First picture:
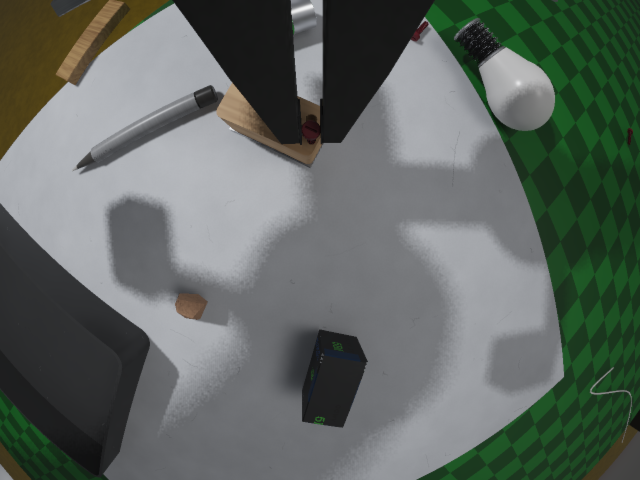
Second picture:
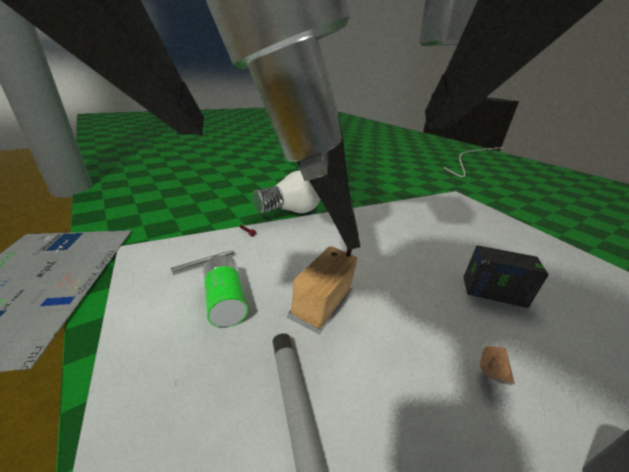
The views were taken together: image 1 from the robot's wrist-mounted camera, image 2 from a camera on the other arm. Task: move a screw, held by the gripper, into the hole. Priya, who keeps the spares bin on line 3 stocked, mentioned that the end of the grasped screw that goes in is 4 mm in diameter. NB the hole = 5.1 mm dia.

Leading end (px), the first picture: [311, 140]
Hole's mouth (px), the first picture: [311, 119]
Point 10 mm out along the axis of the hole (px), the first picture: [311, 113]
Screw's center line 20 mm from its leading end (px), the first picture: [310, 129]
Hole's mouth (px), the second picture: [334, 253]
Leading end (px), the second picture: [348, 255]
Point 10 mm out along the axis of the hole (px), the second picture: [336, 242]
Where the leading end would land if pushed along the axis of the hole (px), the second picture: [348, 255]
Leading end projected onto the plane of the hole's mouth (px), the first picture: [311, 140]
